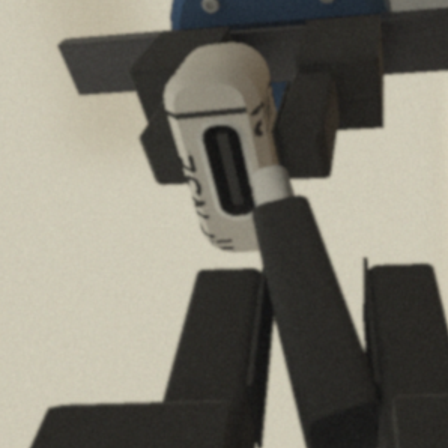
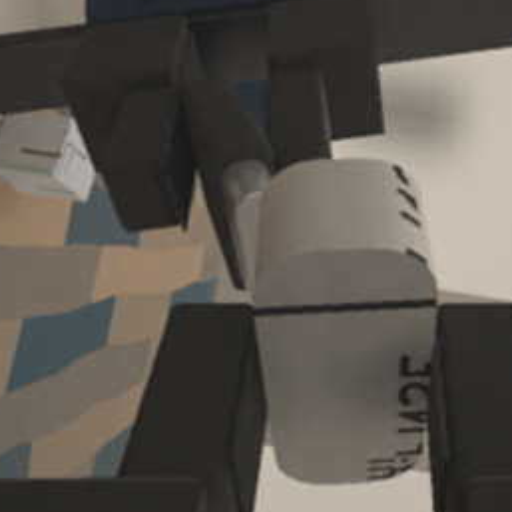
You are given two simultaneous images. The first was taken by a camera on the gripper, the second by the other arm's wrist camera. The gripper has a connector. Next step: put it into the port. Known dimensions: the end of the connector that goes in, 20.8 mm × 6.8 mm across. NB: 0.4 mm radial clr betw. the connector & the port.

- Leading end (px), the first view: (274, 206)
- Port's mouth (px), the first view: (229, 172)
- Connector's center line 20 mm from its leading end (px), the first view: (299, 290)
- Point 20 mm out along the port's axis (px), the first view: (206, 234)
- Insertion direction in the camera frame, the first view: [0.03, -0.49, 0.87]
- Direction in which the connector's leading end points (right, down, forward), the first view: [-0.29, -0.62, 0.73]
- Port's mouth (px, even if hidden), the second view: (336, 277)
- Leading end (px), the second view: (268, 257)
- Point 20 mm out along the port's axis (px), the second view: (332, 178)
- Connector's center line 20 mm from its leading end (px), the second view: (240, 193)
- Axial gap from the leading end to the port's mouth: 7.8 mm
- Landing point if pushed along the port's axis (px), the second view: (265, 300)
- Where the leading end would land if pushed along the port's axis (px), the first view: (279, 184)

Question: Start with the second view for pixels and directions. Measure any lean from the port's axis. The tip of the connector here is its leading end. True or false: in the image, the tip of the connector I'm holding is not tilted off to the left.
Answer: True

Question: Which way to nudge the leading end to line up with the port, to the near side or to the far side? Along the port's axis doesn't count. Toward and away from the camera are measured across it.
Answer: Near side

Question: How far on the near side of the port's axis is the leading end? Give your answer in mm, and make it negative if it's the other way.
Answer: -4.3

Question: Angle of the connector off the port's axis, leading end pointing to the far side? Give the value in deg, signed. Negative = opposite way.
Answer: -14

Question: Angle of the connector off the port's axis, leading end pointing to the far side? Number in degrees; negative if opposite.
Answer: -14

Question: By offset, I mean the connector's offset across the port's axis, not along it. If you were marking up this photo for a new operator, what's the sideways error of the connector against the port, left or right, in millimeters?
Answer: Left, 9.3 mm

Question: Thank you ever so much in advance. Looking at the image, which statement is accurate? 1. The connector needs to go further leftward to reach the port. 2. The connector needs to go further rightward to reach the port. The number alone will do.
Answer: 2
